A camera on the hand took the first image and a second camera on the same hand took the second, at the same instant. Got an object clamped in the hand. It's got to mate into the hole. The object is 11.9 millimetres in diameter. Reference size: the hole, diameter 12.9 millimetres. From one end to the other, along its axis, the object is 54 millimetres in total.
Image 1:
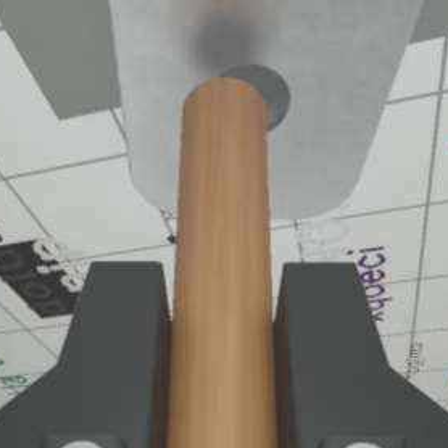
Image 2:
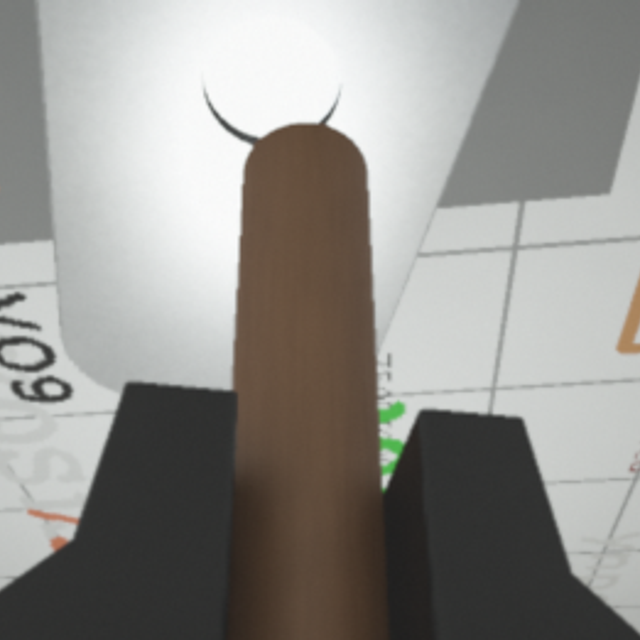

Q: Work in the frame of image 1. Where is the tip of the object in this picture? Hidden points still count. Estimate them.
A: (223,109)
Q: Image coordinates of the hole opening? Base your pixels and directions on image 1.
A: (248,103)
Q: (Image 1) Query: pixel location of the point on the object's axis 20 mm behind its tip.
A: (223,221)
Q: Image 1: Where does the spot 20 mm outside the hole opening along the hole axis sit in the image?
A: (250,205)
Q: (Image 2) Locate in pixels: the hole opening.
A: (271,87)
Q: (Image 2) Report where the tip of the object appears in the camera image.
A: (305,171)
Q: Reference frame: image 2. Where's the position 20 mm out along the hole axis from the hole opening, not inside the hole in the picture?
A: (267,244)
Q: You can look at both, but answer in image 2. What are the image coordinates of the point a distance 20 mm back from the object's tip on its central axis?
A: (304,336)
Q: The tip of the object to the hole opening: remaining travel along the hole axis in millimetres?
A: 6.0 mm
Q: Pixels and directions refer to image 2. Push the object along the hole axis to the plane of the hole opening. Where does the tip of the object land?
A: (305,129)
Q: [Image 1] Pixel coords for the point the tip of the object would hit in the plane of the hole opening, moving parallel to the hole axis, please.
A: (224,80)
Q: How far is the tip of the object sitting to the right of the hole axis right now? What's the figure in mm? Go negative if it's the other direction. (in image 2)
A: 3.2
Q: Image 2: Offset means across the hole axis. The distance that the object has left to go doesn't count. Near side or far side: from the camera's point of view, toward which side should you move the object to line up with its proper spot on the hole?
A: Near side
